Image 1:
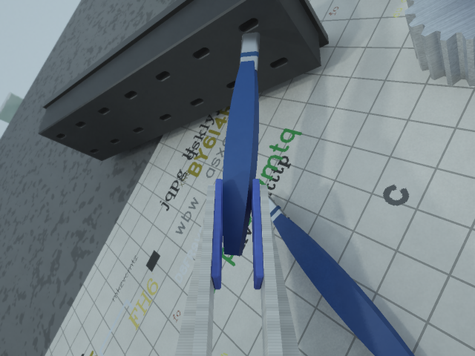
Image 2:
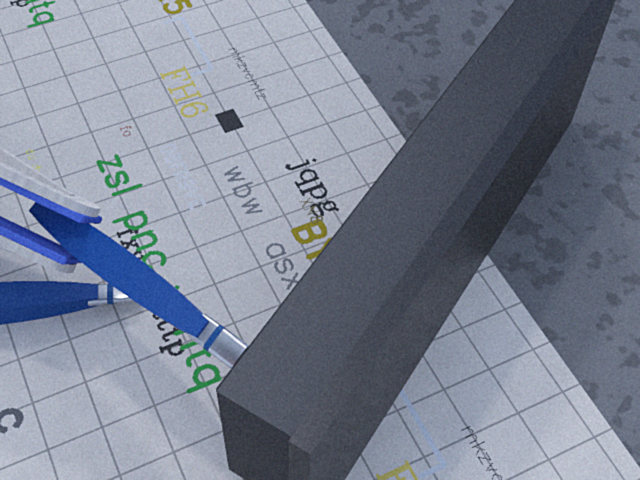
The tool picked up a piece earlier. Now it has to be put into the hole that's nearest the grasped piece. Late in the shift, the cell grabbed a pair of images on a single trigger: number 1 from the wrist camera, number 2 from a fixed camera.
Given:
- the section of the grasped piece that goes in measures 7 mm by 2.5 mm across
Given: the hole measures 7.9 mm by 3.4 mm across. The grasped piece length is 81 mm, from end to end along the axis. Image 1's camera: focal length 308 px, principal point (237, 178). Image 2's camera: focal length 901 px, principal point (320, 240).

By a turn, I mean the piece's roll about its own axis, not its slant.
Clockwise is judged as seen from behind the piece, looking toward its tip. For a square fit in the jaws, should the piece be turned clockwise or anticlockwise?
clockwise
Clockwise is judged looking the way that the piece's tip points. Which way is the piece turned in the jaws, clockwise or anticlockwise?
anticlockwise
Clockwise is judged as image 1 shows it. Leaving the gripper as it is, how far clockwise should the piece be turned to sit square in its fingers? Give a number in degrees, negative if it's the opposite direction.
16.4
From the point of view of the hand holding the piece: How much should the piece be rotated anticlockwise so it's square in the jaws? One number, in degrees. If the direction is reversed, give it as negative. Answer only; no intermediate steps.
-16.4
